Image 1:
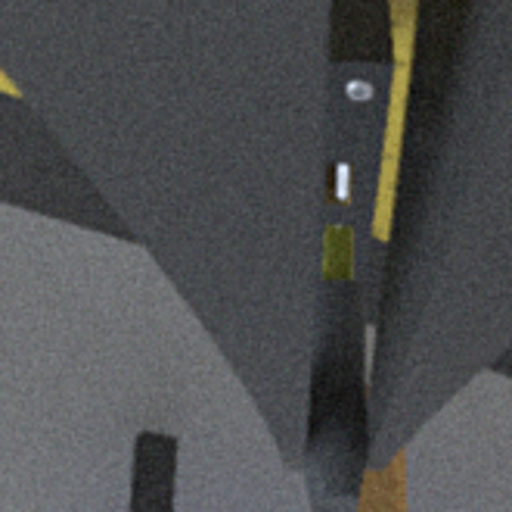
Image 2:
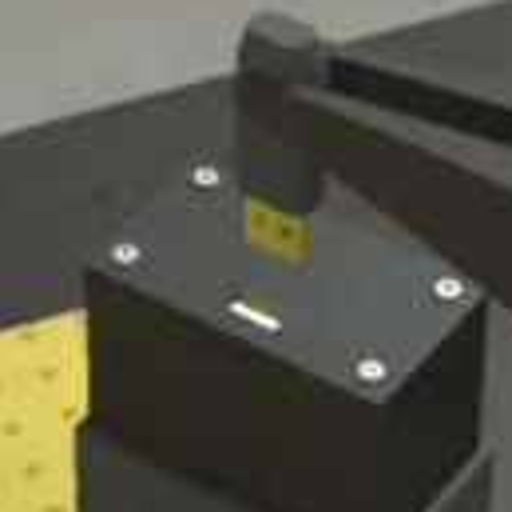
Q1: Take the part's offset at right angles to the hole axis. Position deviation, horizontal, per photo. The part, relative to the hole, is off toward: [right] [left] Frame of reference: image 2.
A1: Right

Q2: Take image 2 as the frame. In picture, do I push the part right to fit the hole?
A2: No

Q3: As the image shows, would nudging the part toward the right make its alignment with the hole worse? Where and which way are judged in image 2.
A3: Yes

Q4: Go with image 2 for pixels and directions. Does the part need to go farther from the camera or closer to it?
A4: Farther from the camera, by 1.8 mm.
